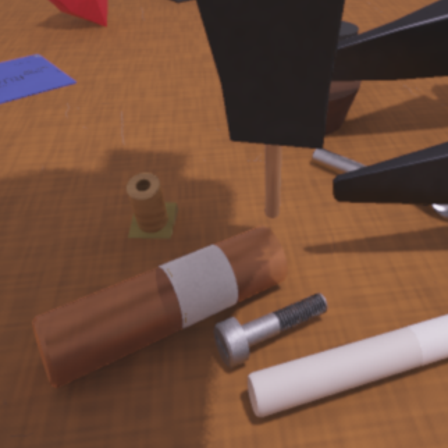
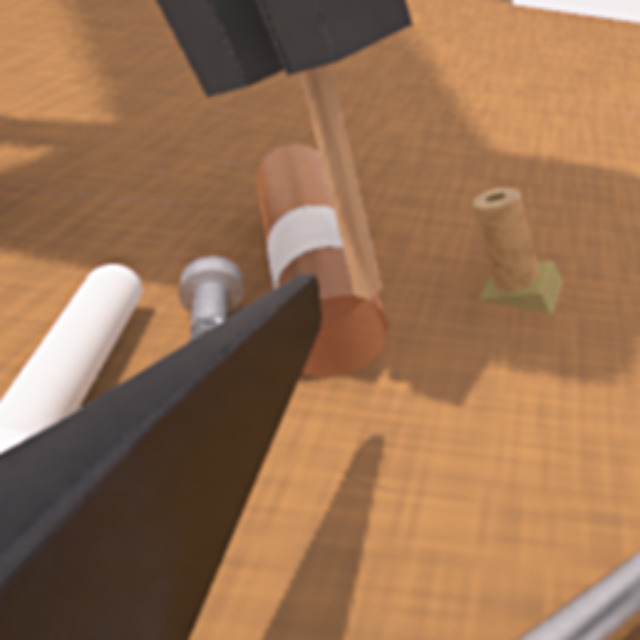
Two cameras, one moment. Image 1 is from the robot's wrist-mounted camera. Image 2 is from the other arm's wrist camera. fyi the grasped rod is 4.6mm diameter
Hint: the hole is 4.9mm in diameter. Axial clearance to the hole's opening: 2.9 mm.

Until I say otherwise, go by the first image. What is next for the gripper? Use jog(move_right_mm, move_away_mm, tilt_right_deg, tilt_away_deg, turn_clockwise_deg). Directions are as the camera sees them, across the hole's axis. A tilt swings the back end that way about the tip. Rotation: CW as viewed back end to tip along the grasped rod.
jog(-38.6, 20.3, -2, -5, 0)
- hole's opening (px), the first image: (143, 185)
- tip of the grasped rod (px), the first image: (272, 212)
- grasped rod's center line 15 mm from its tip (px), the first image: (272, 179)
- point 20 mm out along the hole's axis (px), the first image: (132, 146)
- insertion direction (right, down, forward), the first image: [-0.01, 0.68, 0.73]
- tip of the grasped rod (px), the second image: (367, 289)
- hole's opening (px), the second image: (495, 197)
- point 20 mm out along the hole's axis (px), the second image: (473, 111)
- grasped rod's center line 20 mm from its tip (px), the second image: (342, 183)
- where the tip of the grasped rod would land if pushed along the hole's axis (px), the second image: (372, 303)
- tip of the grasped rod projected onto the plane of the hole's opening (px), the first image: (272, 217)
